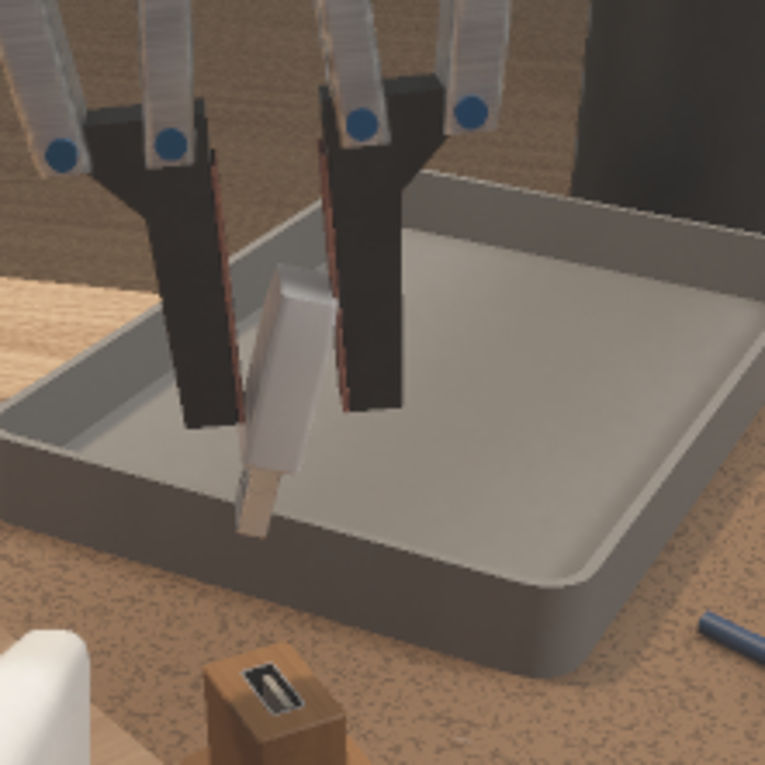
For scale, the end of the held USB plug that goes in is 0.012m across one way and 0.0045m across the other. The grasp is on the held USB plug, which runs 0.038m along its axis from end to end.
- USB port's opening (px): (272, 688)
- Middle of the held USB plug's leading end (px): (249, 520)
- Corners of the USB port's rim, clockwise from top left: (241, 672), (271, 663), (304, 705), (274, 714)
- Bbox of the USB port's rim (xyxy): [241, 663, 304, 714]
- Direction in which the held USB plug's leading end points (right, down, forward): [-0.22, 0.89, 0.39]
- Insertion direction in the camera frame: [0.04, 0.86, 0.51]
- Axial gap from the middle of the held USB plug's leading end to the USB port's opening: 29 mm
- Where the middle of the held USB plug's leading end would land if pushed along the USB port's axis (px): (258, 675)
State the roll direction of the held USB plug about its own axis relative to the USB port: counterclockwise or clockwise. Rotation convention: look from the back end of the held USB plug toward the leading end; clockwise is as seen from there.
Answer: Clockwise
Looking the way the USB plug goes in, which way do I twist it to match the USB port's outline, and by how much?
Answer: Counterclockwise, 22°
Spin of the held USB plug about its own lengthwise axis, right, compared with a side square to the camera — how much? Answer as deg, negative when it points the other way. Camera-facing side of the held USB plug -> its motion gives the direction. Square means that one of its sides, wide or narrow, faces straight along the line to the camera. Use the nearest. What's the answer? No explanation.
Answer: +8
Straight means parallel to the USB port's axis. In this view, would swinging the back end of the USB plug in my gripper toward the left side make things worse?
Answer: No
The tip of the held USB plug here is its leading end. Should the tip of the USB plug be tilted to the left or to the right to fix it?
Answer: The tip should be tilted to the right.
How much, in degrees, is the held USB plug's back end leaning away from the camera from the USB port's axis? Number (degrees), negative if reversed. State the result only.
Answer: +7
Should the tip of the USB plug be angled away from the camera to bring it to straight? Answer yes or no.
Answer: yes
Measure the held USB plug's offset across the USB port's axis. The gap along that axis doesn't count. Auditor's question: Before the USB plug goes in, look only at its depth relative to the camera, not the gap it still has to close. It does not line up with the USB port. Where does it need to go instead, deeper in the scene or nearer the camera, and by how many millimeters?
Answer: Nearer the camera, 4 mm
